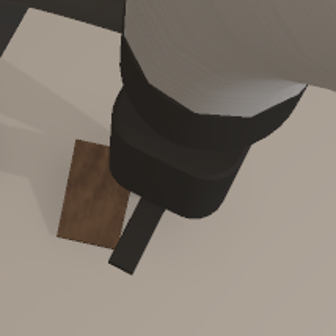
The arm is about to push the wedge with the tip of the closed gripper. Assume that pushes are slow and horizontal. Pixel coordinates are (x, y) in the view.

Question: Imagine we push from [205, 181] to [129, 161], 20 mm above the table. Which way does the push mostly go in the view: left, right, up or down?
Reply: left

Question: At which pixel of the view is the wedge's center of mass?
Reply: [99, 186]

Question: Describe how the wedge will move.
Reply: It slides, and turns counterclockwise by about 20° (seen from above).
